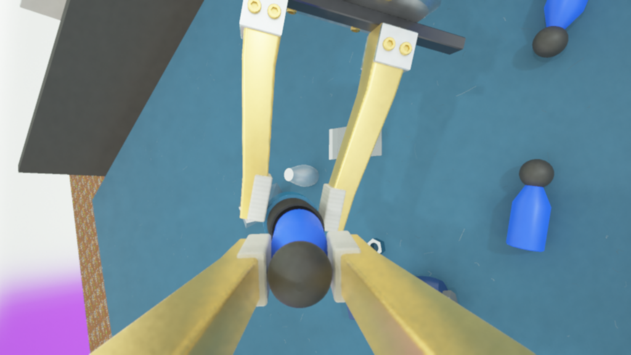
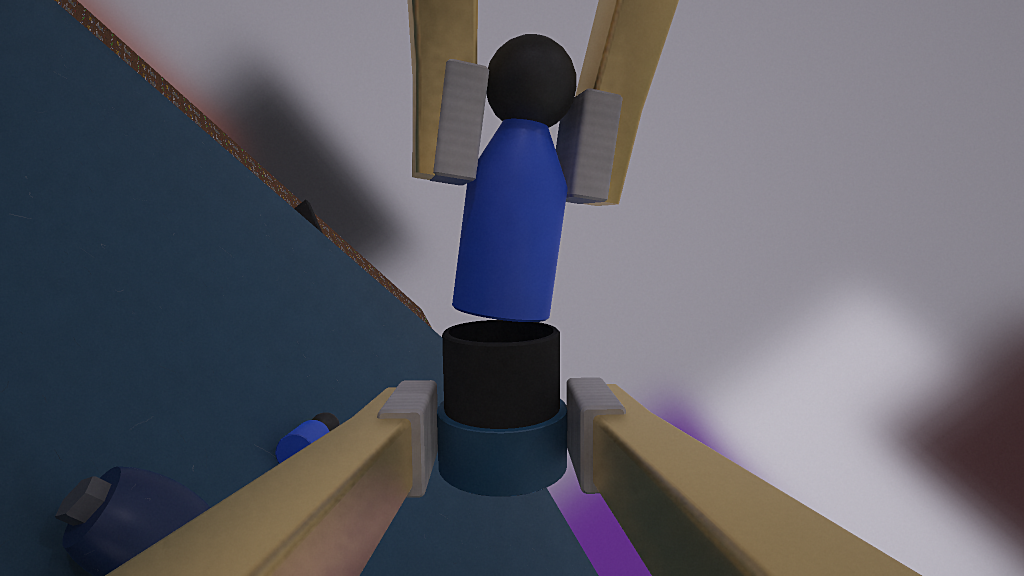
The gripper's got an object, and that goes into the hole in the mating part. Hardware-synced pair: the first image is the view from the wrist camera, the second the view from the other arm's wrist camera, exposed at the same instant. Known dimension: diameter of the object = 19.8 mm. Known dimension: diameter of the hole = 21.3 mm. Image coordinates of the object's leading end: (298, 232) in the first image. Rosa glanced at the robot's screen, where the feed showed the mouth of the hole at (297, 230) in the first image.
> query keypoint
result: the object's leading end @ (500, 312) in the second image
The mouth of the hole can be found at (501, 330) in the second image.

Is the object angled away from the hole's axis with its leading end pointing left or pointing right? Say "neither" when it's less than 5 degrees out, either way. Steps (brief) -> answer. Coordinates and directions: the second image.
Leading end at (500, 312)
50 mm back along its center line: (534, 57)
If it were straight, that would be at (497, 52)
The difference has a component of 37.3 px right
At about 5.23 px/mm, that's 37.3 / 5.23 = 7.1 mm
Its rear end leans asin(7.1 / 50) = 8° that way, so its leading end points left
Answer: left
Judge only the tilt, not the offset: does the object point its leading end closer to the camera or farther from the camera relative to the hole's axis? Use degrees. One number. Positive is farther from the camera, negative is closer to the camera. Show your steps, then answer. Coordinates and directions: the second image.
If it were straight, the object would be seen about 80° from end-on
It's seen about 82° from end-on
Its rear end leans 82 - 80 = 2° farther from the camera, so its leading end points closer to the camera
Answer: -2
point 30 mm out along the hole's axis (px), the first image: (311, 251)
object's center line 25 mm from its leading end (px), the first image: (299, 251)
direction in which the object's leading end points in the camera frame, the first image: [-0.06, -0.08, 1.00]
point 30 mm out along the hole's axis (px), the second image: (499, 179)
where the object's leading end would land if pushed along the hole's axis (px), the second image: (500, 330)
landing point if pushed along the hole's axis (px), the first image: (297, 230)
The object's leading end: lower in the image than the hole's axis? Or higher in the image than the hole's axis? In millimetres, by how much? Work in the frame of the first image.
0.1 mm lower
